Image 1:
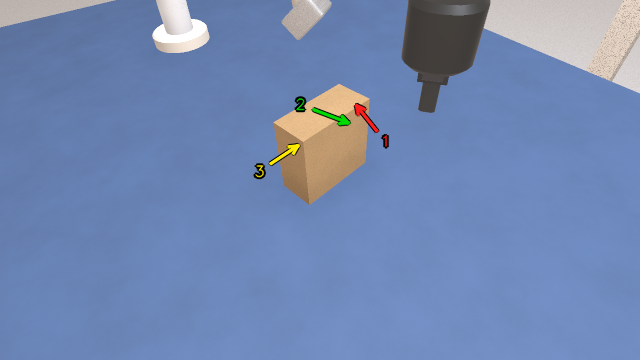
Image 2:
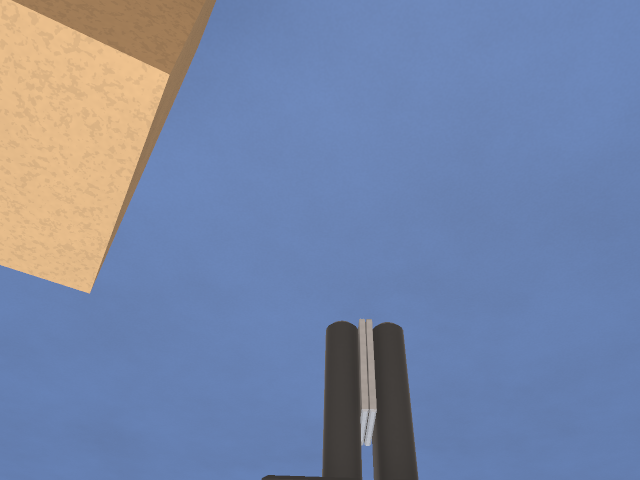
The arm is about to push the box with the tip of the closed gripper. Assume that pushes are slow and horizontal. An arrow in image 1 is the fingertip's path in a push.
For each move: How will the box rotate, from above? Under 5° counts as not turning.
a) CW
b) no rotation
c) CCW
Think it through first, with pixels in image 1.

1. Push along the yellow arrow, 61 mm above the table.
Center of mass: (324, 144)
Path: (270, 163) to (297, 145)
Looking along the push, its line passes 1 mm right of the center of mass.
That leaves almost no lever to turn it.
Answer: b
